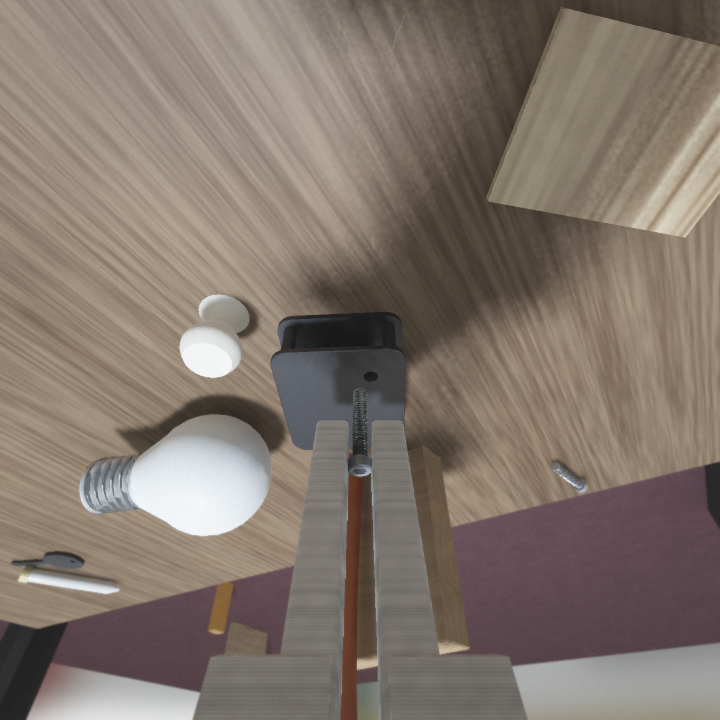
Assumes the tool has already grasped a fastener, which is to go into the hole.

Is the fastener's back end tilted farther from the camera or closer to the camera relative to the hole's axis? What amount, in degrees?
farther, 4°
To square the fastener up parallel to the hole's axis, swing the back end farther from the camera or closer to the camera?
closer
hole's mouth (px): (370, 376)
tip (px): (360, 392)
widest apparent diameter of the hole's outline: 15 px
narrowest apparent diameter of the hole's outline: 10 px
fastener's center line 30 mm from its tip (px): (360, 469)
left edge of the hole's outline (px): (363, 376)
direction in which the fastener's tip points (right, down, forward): [0.00, -0.75, 0.66]
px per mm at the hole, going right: 2.7
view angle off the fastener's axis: 53°
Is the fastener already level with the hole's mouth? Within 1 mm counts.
no
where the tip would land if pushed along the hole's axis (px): (360, 376)
